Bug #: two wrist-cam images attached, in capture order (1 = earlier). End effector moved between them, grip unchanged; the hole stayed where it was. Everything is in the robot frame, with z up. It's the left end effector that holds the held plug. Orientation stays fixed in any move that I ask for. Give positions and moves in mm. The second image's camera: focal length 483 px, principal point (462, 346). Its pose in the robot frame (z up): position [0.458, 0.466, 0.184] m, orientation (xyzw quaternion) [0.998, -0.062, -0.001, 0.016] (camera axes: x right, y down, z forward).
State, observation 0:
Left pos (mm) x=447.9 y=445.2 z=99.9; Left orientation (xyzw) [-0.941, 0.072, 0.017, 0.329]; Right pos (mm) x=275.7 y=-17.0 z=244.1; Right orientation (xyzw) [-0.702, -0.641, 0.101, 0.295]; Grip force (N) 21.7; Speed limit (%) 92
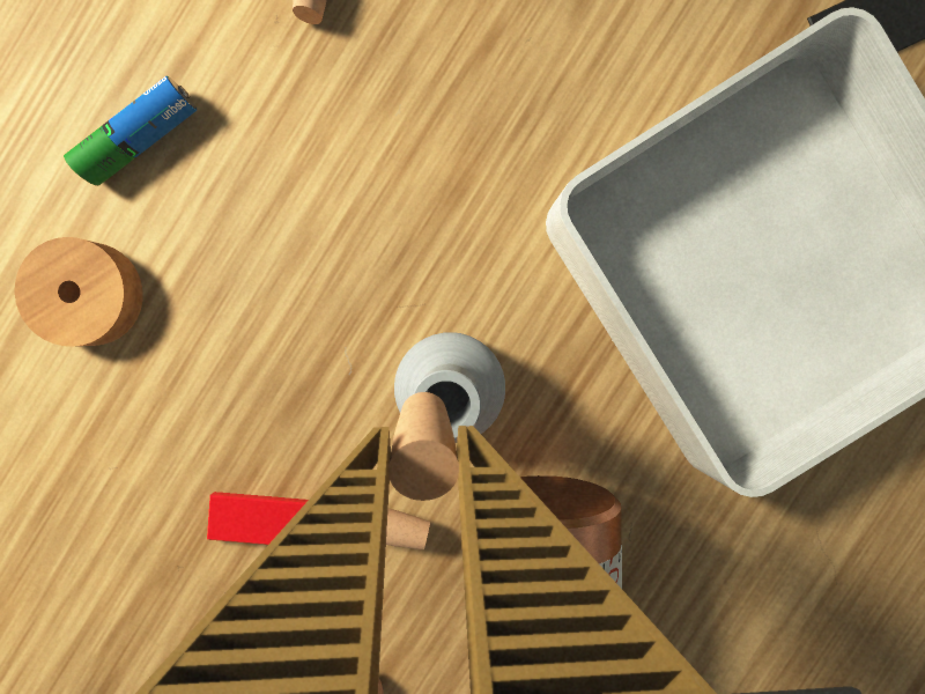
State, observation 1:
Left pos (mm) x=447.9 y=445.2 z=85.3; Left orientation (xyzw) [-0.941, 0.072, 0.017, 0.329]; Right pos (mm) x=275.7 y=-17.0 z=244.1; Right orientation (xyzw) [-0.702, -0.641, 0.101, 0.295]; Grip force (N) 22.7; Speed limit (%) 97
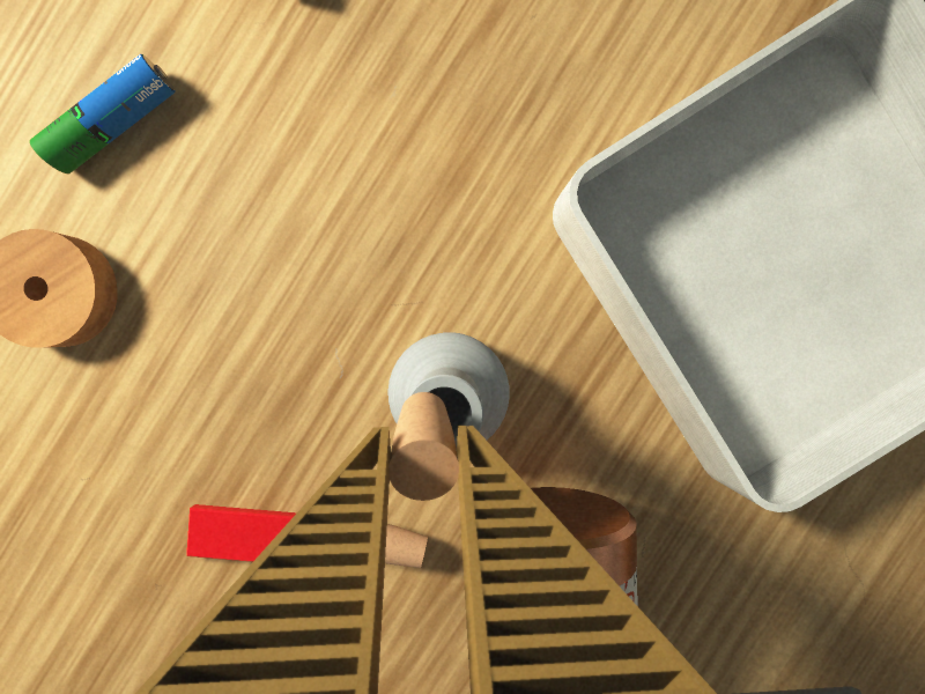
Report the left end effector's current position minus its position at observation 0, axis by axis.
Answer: x=0.0 y=0.0 z=-14.6
